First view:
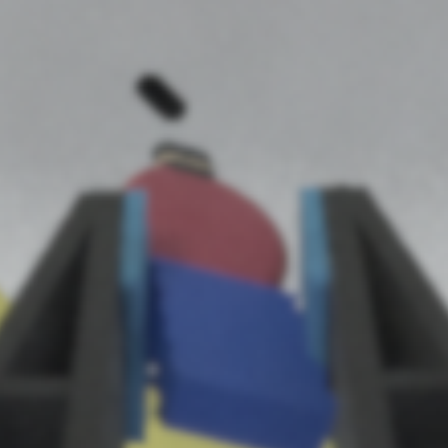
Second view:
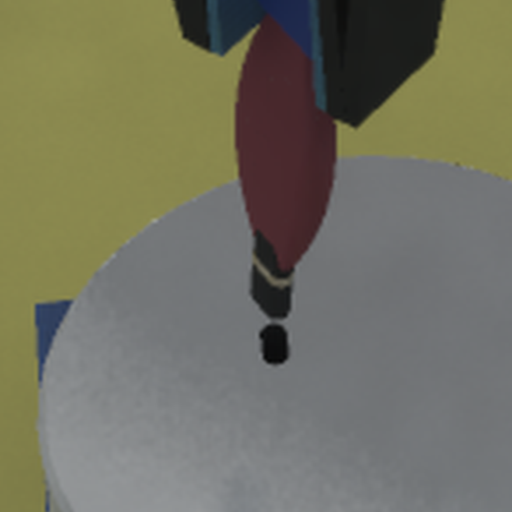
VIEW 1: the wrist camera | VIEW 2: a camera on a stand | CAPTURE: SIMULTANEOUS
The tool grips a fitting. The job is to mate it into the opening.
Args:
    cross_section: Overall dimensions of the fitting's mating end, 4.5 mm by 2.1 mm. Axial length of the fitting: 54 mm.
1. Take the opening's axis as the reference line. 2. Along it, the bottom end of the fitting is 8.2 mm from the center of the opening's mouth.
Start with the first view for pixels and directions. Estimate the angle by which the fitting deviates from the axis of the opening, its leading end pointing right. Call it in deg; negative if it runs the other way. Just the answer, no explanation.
-4
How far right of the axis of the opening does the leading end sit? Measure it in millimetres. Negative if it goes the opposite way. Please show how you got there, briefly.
Leading end at (181, 157), opening at (161, 97)
Gap along the axis ≈ 8.2 mm
Pushed straight in, it lands at (181, 121)
Its miss has a component of 21.5 px right
Scale that way ≈ 13.11 px/mm
Offset = 21.5 / 13.11 = 1.6 mm
Answer: 1.6
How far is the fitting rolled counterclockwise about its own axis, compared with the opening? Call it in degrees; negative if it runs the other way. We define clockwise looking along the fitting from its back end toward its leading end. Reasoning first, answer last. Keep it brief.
Across its leading end, its midline runs from (152, 149) to (209, 165)
Matched to the opening, that would run from (159, 137) to (202, 177)
So it's rolled about 28° counterclockwise
Answer: 28
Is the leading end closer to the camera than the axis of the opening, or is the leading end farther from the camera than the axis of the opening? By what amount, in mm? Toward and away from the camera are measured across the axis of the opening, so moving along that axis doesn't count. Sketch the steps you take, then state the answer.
The first view: leading end at (181, 157), opening at (161, 97)
The second view: leading end at (269, 302), opening at (274, 344)
Let g be the gap along the axis, d the offset away from the first view's camera, and s the offset to the right in the first view
s ≈ 1.6 mm
In the first view it looks 4.3 mm out along the axis: 0.32 g + 0.95 d - 0.01 s = 4.3
In the second view it looks 3.5 mm out along the axis: 0.65 g - 0.53 d - 0.54 s = 3.5
Solving: g = 8.2 mm, d = 1.8 mm
Answer: 1.8 mm farther
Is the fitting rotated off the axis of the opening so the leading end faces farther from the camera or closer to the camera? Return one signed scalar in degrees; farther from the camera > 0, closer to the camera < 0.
5
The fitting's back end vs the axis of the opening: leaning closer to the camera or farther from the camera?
Closer
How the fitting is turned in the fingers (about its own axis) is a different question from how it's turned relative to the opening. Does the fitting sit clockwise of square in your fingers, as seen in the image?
Yes
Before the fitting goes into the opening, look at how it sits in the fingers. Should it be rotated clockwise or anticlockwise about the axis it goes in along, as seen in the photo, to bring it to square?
It should be rotated anticlockwise.
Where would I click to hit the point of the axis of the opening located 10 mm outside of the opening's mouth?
(159, 141)
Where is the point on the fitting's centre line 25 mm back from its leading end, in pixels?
(207, 259)
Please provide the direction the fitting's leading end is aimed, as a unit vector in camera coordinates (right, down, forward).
[-0.08, -0.29, 0.96]
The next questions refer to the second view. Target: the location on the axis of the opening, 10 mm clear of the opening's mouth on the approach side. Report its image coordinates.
(268, 266)
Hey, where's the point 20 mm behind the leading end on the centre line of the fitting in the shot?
(285, 135)
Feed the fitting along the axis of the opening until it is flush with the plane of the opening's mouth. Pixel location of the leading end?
(274, 365)
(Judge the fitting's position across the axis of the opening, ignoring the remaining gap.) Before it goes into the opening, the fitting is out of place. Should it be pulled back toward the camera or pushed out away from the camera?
Pushed out
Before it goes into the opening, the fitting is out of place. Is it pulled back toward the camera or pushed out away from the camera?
Pulled back
